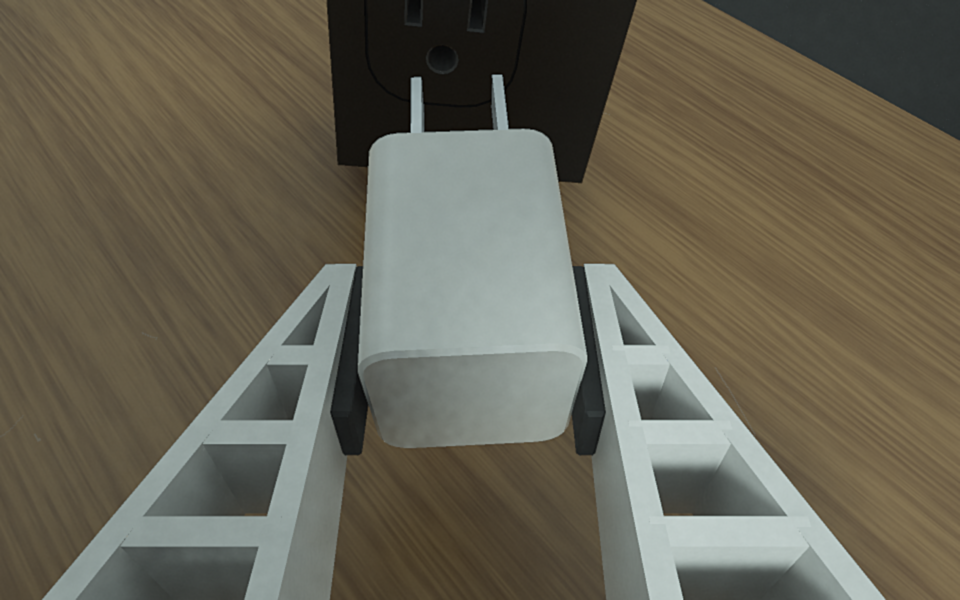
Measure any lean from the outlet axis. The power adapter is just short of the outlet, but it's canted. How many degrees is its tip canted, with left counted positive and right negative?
+2°
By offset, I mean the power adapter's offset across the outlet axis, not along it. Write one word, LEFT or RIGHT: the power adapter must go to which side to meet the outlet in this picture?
LEFT
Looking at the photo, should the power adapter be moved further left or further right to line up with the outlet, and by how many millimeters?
Further left, 2.8 mm
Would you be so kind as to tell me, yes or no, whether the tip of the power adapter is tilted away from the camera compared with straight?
No
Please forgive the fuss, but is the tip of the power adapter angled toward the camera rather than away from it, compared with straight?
Yes
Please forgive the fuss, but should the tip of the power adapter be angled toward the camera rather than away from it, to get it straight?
No
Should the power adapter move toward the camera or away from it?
away
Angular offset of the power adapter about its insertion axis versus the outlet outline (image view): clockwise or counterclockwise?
counterclockwise
